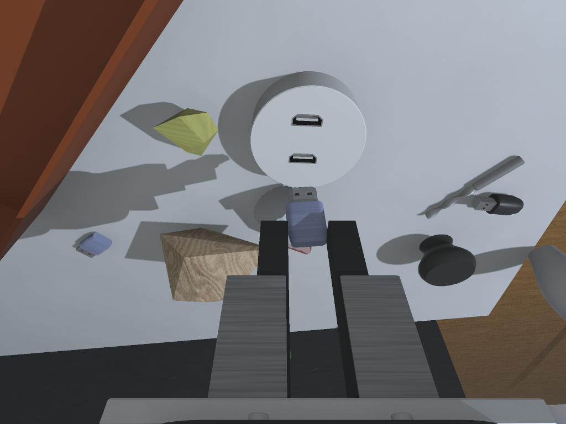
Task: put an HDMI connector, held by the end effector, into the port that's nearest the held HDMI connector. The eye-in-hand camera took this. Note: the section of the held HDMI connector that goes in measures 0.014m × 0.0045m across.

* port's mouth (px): (302, 158)
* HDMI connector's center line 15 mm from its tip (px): (305, 215)
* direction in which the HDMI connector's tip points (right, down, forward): [-0.07, -0.88, 0.47]
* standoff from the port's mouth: 27.3 mm
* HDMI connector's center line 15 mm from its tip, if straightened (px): (303, 210)
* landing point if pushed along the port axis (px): (299, 157)
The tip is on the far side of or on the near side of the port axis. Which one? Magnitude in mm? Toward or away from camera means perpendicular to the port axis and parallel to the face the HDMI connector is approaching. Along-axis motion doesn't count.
0.6 mm to the near side
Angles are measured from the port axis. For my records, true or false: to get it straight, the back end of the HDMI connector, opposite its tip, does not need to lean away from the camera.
True
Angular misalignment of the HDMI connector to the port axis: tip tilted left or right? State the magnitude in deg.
2° left
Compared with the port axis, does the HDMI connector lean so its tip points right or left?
left
